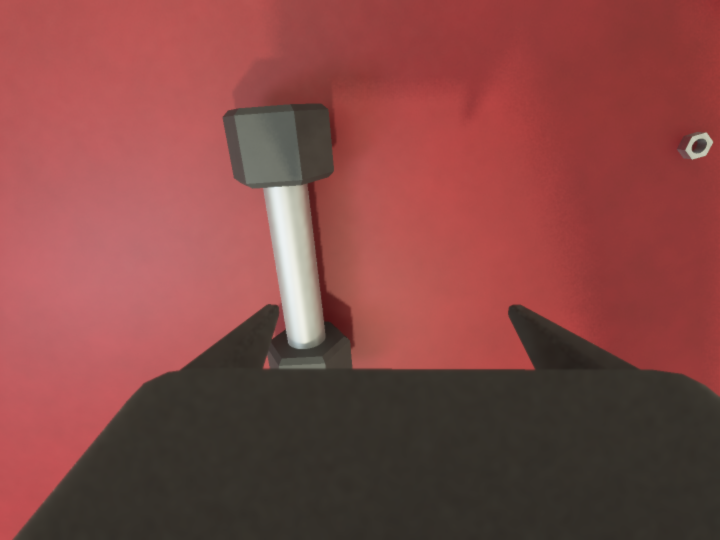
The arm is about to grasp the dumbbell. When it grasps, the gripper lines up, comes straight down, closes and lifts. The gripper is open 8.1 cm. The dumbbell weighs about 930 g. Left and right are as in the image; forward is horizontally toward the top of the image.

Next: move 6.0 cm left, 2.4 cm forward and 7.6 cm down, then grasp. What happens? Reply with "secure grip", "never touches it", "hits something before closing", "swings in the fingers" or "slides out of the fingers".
never touches it

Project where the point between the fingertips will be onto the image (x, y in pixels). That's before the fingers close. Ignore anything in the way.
[267, 197]
